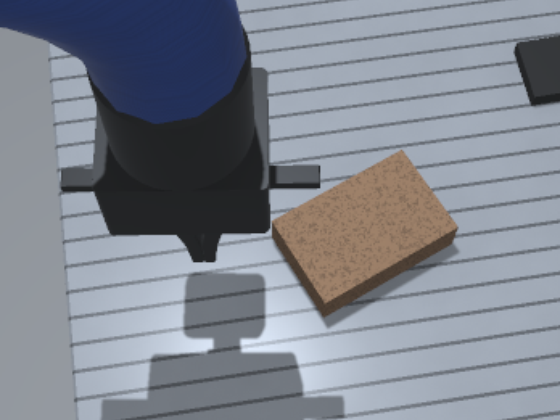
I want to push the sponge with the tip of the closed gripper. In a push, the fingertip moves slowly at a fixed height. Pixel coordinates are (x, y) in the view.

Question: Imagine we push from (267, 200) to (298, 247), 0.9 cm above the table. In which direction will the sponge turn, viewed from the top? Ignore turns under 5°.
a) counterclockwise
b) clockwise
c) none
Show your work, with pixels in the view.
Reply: In the view, it goes mostly down.
The center of mass is at (363, 232).
The push's line passes left of the center of mass.
Pushing down, left of the center of mass, turns it counterclockwise.
Answer: a
